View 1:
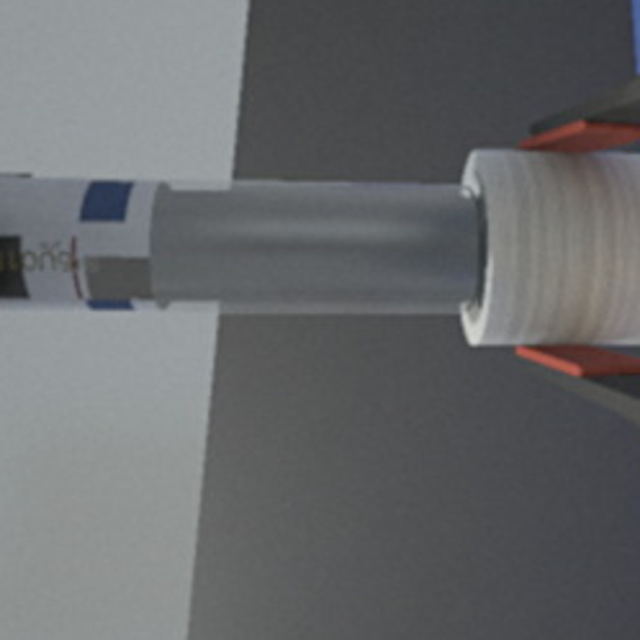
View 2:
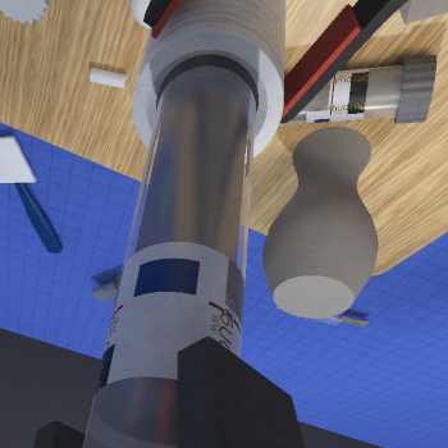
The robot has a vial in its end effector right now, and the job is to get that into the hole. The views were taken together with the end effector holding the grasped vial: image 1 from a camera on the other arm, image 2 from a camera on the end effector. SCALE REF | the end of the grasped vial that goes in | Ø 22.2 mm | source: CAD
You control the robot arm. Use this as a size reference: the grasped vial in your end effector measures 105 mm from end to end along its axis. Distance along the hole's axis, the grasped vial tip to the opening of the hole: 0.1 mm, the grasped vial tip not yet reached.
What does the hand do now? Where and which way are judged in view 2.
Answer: It's lined up and straight, so slide it straight in.
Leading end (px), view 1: [472, 249]
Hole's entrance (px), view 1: [473, 247]
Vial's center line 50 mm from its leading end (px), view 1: [178, 246]
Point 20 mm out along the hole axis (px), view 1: [358, 246]
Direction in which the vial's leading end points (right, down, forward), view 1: [0.99, 0.01, 0.11]
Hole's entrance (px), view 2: [205, 111]
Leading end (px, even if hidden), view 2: [205, 113]
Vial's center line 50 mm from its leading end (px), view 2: [182, 278]
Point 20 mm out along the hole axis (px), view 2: [197, 168]
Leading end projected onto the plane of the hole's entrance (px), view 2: [206, 112]
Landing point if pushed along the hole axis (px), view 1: [473, 249]
